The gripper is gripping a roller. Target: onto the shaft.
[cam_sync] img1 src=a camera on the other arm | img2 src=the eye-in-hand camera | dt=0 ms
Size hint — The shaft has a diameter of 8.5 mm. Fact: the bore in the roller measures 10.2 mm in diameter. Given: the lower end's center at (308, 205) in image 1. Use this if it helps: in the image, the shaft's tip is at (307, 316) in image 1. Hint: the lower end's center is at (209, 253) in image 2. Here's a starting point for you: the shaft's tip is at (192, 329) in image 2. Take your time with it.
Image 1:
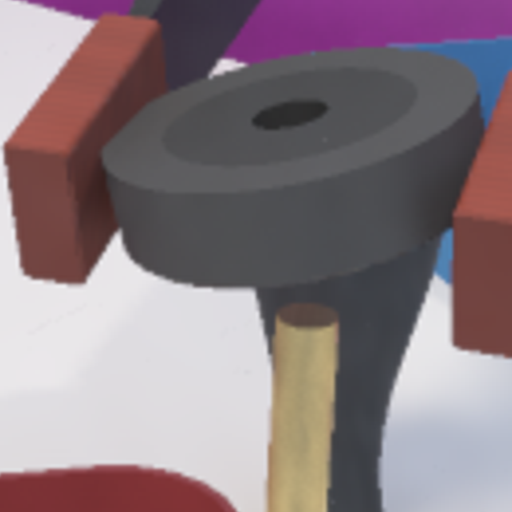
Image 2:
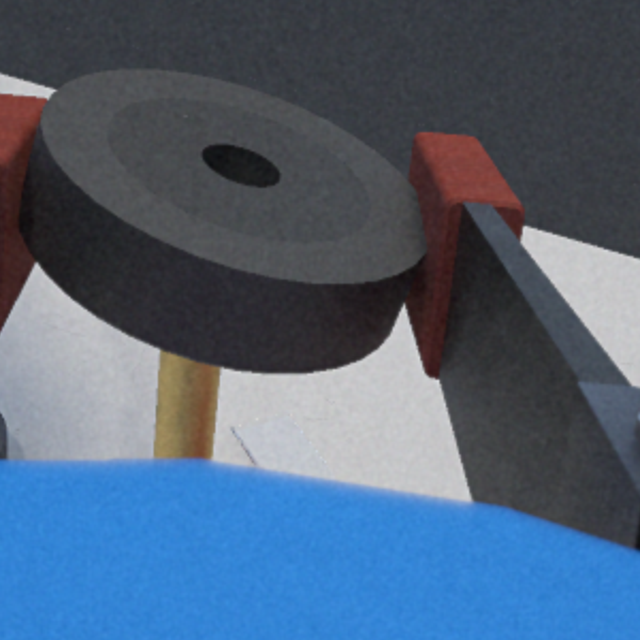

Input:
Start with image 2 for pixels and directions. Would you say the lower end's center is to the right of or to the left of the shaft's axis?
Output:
right
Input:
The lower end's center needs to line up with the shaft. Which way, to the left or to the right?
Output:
left
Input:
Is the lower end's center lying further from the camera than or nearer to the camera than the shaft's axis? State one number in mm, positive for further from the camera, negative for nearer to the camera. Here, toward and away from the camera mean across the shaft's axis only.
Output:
-2.7
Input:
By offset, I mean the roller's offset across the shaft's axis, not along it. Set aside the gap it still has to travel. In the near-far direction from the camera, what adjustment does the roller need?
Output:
Move it farther from the camera.
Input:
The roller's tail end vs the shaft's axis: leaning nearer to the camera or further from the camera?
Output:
further
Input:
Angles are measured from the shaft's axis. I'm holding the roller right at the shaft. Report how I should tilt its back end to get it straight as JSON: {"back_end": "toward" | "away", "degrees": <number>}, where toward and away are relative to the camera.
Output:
{"back_end": "toward", "degrees": 6}
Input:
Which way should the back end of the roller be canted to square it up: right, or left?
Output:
It should be canted left.
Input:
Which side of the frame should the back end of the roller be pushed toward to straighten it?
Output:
Left
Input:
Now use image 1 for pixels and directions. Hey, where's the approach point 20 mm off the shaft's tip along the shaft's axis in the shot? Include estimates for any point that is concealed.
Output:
(316, 175)
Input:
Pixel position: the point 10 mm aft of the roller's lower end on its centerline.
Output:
(294, 136)
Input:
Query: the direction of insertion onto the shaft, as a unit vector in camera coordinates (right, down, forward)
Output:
[-0.08, 0.95, 0.31]
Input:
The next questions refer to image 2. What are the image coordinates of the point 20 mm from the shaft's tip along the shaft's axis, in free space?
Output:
(202, 205)
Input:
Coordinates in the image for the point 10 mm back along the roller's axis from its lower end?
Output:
(233, 186)
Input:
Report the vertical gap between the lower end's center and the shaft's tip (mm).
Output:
14.6 mm
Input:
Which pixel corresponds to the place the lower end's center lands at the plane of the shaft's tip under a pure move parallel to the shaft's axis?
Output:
(202, 343)
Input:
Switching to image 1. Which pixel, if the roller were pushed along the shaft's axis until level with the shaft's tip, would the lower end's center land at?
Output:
(302, 306)
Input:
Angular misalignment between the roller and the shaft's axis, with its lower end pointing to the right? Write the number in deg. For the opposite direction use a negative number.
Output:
14
